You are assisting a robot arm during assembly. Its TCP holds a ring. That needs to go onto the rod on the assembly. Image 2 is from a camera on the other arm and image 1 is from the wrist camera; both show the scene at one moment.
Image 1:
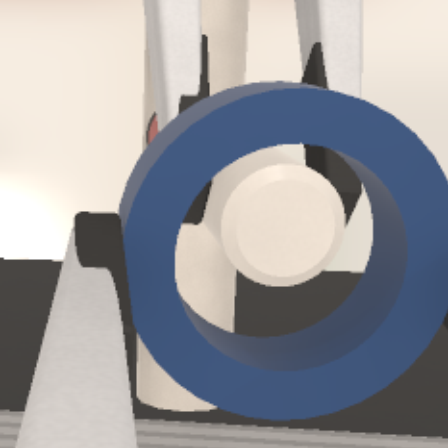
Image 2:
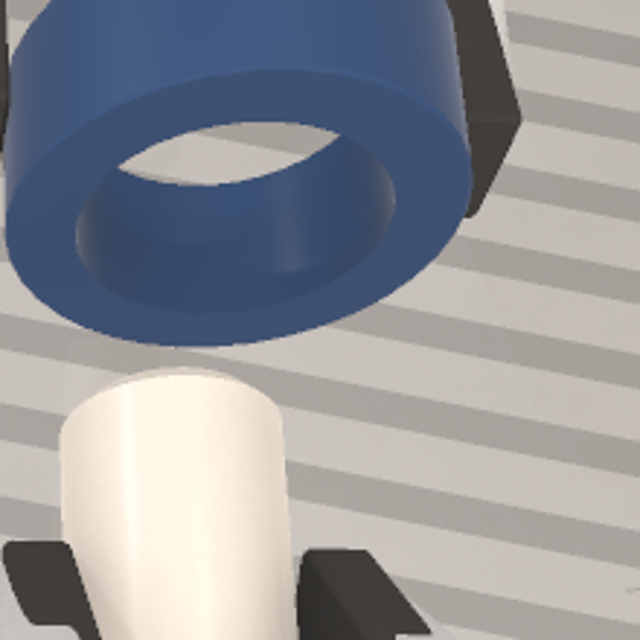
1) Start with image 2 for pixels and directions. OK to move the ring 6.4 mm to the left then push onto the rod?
Yes. It's already straight, so go ahead.
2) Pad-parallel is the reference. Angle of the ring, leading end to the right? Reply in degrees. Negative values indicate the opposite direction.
0
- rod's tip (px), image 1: (285, 228)
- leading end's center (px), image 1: (268, 236)
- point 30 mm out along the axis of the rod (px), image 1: (333, 273)
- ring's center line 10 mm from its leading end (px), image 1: (282, 252)
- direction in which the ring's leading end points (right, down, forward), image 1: [0.01, -0.26, 0.96]
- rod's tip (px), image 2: (168, 412)
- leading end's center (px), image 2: (231, 226)
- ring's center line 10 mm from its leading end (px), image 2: (225, 134)
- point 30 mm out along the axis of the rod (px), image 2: (154, 128)
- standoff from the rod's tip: 18.0 mm
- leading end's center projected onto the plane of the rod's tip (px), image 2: (244, 403)
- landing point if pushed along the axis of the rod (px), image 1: (246, 213)
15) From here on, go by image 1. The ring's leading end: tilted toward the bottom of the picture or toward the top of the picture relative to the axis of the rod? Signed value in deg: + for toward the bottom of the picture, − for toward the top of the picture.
0
